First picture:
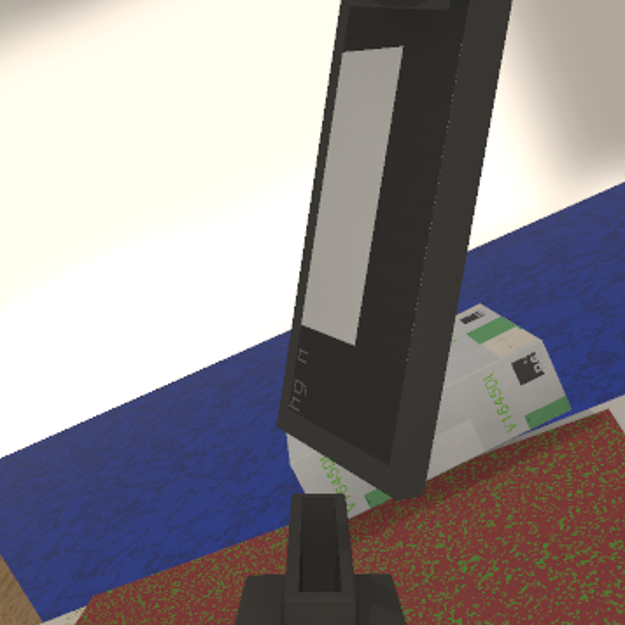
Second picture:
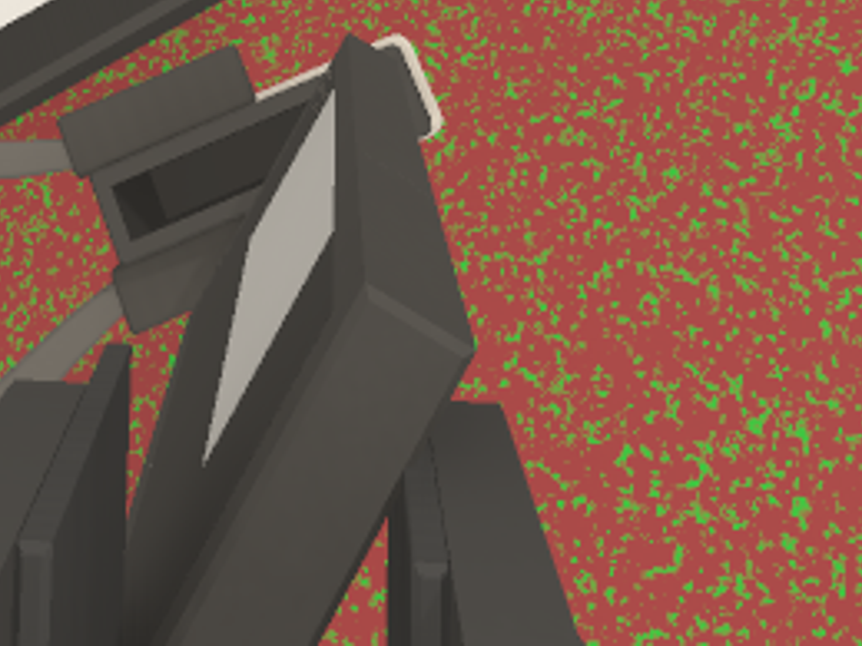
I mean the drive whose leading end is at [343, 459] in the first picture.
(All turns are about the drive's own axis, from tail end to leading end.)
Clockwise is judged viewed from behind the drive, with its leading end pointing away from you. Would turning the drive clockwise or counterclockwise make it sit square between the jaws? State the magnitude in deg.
counterclockwise, 28°
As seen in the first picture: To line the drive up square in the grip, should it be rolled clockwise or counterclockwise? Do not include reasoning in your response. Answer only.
counterclockwise
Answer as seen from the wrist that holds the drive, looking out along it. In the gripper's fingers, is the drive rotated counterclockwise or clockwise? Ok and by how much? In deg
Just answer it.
clockwise, 28°
